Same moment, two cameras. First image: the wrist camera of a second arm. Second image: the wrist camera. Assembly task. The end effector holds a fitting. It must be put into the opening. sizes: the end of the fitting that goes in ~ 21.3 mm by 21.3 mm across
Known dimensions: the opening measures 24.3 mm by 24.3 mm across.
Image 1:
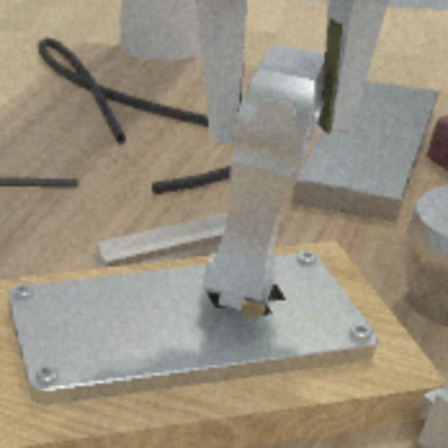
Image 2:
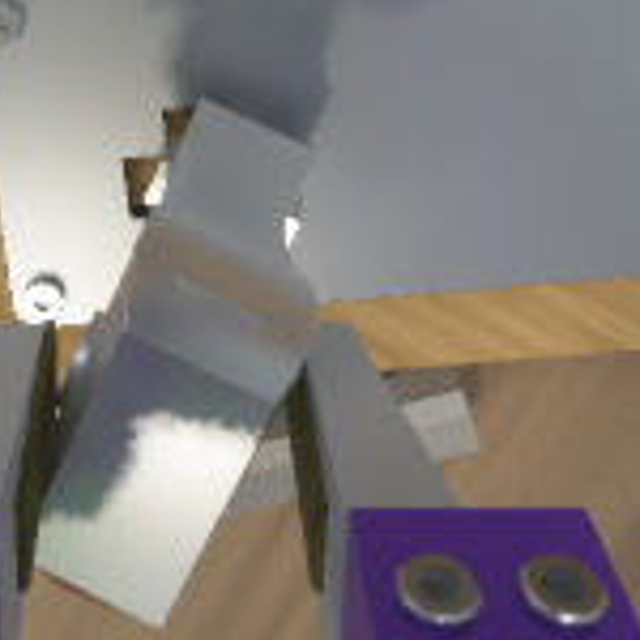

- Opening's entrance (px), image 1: (246, 295)
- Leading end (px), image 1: (235, 292)
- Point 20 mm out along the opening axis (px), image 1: (254, 237)
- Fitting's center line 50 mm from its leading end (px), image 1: (276, 129)
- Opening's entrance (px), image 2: (204, 182)
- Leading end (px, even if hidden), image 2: (228, 184)
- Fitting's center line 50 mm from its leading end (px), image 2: (173, 376)
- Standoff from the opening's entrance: 1 mm
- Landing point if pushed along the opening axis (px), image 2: (228, 181)
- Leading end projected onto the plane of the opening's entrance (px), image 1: (234, 296)
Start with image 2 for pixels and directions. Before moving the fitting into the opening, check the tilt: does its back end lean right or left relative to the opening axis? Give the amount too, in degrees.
Left, 6.7°
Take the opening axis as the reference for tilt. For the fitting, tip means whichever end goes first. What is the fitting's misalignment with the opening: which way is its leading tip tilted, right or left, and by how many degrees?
Right, 6.7 degrees
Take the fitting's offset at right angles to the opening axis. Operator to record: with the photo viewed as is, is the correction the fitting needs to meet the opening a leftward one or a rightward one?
Leftward
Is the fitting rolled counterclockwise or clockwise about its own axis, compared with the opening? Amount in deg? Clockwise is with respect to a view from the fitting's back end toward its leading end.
Clockwise, 30.0°
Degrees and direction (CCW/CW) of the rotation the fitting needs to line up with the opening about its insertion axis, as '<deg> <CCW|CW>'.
30.0 CCW
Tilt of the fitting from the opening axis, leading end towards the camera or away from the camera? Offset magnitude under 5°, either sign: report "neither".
neither
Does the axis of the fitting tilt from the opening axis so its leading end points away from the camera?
No
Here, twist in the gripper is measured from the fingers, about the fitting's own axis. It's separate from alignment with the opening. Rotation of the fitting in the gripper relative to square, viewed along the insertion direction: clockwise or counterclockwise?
Clockwise
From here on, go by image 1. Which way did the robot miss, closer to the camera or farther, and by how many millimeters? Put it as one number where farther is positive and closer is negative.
-1 mm
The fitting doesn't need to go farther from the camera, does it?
Yes, it does.
